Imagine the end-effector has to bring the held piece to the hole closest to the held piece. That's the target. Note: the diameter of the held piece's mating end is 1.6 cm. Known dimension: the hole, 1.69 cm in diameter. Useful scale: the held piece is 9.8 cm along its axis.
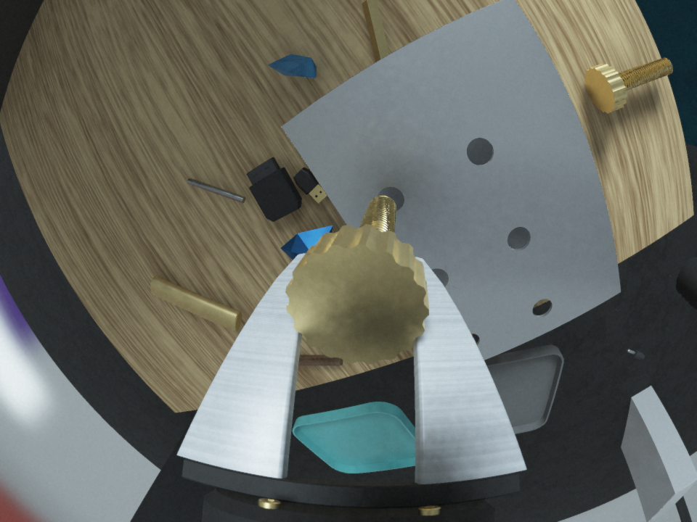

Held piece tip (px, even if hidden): (382, 208)
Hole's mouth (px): (390, 200)
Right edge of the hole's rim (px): (404, 201)
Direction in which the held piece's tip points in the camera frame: [0.17, -0.42, 0.89]
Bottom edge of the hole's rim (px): (390, 213)
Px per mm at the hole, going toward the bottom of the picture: 1.6
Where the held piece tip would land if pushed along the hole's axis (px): (385, 199)
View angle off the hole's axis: 14°
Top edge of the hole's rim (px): (391, 186)
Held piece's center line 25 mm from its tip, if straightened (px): (378, 223)

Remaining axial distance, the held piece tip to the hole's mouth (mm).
Hard to tell from nearly end-on: probably 10 to 30 mm. A look from the side would settle it.
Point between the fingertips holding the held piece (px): (360, 259)
